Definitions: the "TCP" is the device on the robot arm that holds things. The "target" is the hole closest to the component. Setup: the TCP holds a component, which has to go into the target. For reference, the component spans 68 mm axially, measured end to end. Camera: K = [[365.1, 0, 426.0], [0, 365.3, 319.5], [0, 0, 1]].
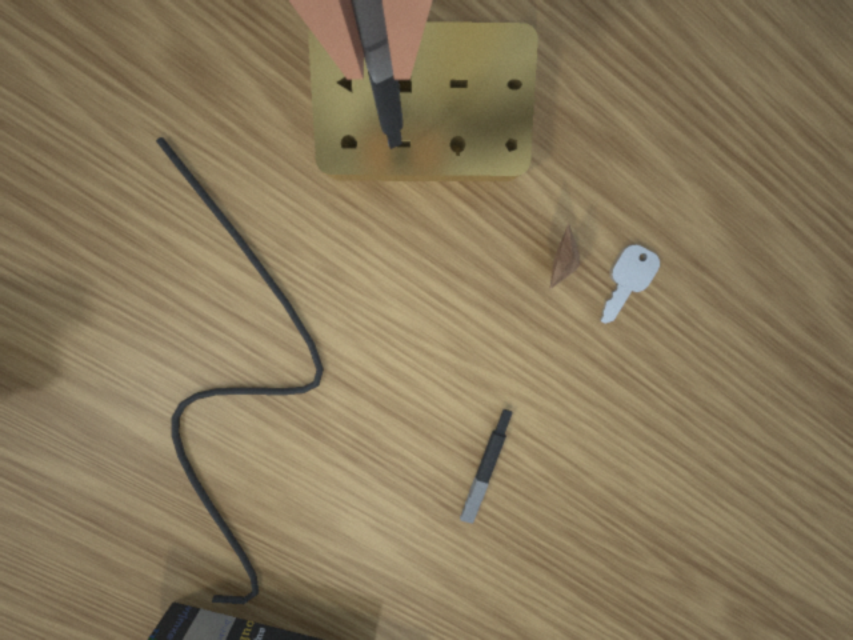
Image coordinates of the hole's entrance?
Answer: (403, 144)
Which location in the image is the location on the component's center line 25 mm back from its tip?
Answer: (388, 105)
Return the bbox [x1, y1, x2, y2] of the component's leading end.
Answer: [388, 140, 402, 149]
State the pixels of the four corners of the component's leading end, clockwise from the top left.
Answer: (388, 146), (400, 140), (402, 143), (390, 149)
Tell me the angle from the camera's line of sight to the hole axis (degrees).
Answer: 13.4
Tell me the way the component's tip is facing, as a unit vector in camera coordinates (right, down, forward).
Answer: [0.00, 0.00, 1.00]
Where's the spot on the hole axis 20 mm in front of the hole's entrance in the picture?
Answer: (401, 129)
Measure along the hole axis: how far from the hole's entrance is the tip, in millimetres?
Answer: Unclear when looking along the axis: roughly 8 to 25 mm. A side view would settle it.
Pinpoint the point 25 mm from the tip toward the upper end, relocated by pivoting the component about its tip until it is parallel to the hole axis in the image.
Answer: (390, 124)
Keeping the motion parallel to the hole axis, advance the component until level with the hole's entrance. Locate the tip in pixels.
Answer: (397, 152)
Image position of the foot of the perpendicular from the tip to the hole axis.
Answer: (402, 136)
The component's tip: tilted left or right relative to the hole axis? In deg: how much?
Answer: 1.1° right
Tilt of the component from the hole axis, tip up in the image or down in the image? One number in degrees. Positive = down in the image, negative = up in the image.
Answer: 12.5
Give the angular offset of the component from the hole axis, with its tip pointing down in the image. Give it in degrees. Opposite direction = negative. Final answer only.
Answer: 12.5
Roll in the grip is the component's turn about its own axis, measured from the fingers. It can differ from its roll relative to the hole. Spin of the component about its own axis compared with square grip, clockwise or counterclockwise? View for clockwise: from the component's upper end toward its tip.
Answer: Counterclockwise
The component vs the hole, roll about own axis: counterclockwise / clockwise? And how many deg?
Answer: 26.9° counterclockwise
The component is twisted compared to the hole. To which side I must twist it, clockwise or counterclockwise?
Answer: Clockwise
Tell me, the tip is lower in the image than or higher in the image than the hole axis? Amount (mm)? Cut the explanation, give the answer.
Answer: 3.0 mm lower
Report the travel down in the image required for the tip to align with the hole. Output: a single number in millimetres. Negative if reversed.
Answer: -3.0
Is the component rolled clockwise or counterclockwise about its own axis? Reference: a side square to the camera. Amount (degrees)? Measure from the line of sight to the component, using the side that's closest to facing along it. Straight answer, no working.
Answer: 16.9° counterclockwise
